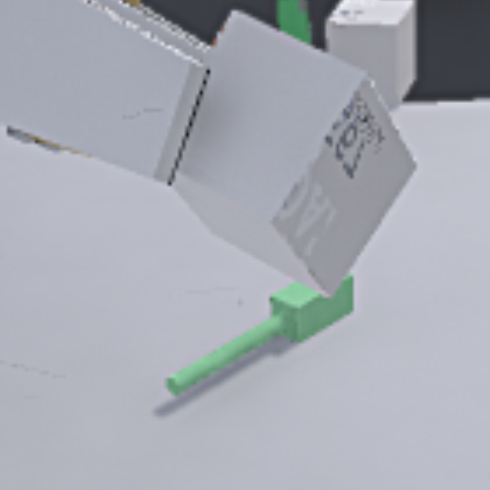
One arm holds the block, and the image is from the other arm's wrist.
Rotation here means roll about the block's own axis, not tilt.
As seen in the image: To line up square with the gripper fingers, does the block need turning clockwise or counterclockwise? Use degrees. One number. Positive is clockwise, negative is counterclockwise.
-20
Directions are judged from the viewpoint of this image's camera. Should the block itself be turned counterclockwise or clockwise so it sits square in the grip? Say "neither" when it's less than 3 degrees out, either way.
counterclockwise
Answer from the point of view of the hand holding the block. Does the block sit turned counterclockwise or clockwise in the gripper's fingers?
counterclockwise
